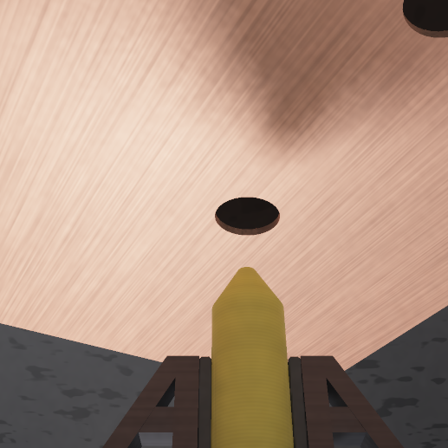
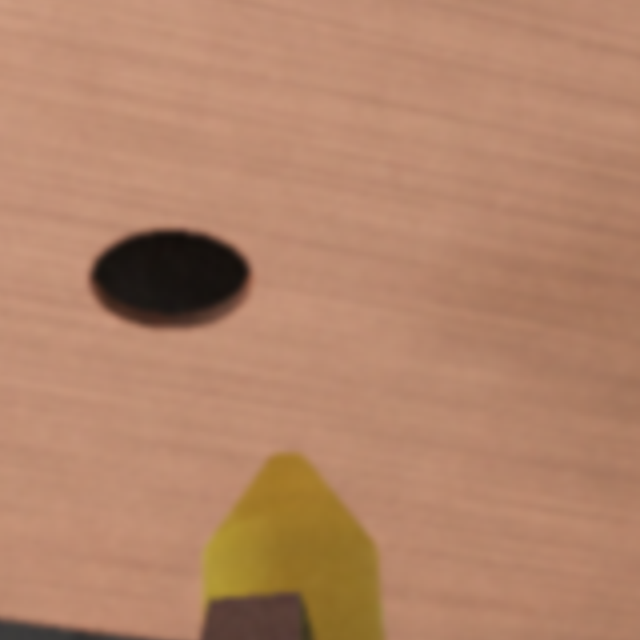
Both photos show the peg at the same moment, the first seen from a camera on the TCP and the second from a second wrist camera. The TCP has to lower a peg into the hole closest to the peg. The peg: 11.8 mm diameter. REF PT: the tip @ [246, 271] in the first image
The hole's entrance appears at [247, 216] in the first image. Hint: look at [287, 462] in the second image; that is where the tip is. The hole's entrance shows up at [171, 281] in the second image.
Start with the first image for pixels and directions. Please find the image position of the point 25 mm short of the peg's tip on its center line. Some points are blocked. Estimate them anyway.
[251, 423]
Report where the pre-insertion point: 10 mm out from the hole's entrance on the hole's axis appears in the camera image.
[247, 260]
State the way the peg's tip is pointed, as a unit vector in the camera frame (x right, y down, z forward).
[0.00, -0.72, 0.69]
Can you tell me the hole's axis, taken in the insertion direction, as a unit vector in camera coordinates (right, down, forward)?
[0.03, -0.71, 0.70]
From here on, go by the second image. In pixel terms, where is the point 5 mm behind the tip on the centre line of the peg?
[289, 528]
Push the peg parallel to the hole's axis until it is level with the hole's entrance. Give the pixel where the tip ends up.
[277, 265]
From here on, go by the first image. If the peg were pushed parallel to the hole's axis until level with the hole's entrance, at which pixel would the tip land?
[246, 190]
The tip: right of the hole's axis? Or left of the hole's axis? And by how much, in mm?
Left, 0.2 mm
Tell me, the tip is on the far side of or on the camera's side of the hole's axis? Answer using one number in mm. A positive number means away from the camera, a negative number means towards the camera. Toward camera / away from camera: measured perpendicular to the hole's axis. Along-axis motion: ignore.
-8.4
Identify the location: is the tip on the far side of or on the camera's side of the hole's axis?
Camera's side
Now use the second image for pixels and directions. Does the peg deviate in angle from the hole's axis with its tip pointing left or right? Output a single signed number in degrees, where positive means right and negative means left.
0.6
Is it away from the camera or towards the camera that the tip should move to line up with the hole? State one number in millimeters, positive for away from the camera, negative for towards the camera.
1.7
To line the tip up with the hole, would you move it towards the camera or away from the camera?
Away
